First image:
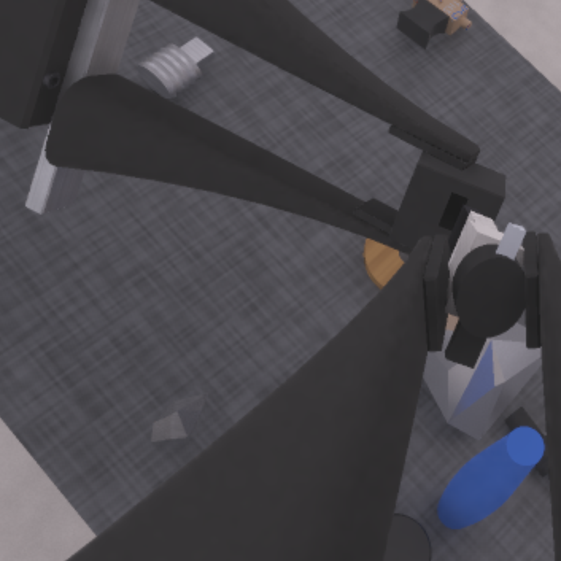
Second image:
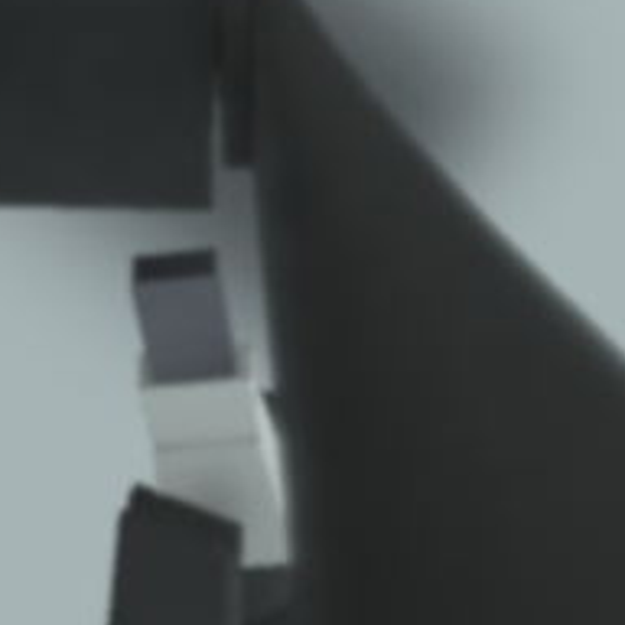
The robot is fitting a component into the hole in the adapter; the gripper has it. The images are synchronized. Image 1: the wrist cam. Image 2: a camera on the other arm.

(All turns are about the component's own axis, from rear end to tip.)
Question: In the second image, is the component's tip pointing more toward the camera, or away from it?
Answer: Toward

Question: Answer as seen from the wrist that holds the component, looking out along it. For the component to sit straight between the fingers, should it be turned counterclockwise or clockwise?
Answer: Counterclockwise

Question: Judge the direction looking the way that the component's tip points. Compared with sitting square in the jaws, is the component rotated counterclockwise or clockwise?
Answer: Clockwise
